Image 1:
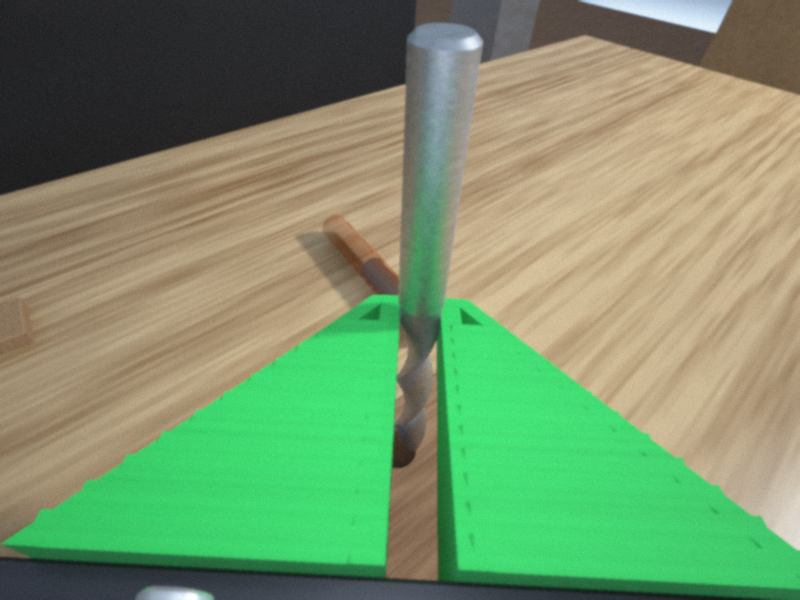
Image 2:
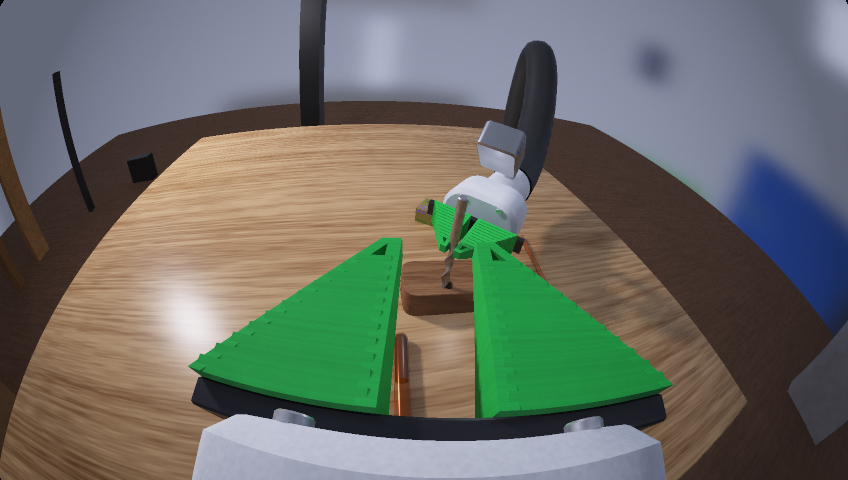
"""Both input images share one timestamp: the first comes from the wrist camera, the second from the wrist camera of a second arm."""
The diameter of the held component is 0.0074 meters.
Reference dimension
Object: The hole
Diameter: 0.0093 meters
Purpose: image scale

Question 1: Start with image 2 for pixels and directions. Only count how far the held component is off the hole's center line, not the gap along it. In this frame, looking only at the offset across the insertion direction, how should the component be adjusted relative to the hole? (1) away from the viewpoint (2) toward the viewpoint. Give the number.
1

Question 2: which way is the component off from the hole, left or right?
left
